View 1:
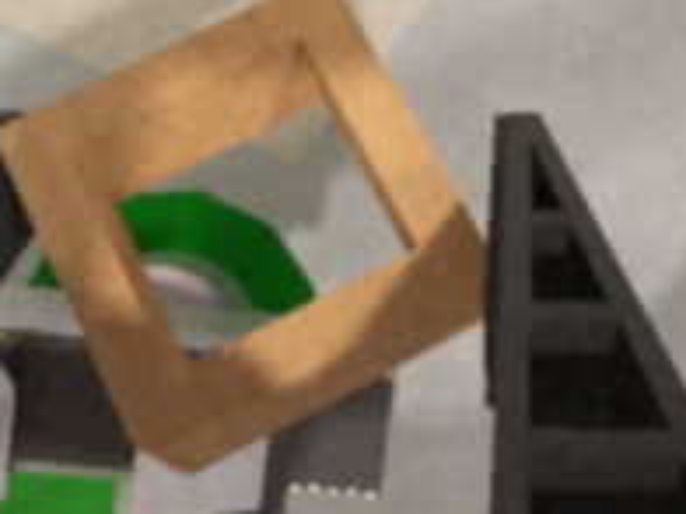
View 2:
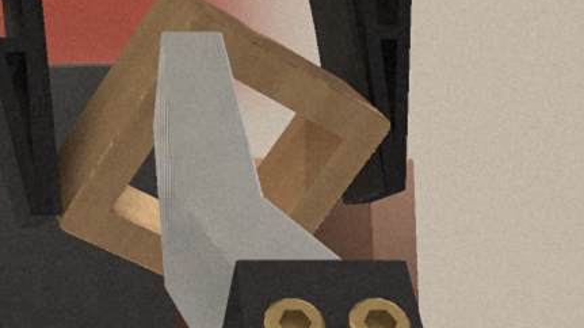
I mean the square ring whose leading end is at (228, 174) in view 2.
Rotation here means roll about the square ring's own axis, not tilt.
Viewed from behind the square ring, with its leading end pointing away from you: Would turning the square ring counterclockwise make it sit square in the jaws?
no
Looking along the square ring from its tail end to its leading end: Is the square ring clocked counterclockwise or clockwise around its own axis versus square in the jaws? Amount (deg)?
counterclockwise, 29.7 degrees
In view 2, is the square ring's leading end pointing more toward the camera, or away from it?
toward
